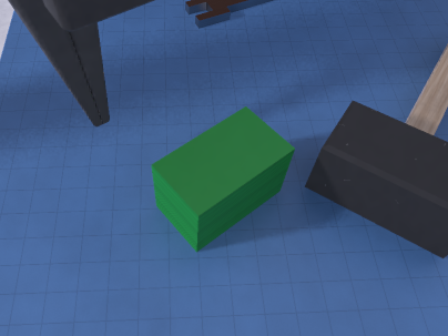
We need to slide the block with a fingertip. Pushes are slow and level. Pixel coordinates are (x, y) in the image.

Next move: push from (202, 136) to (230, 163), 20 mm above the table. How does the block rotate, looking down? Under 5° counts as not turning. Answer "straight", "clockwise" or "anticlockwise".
clockwise
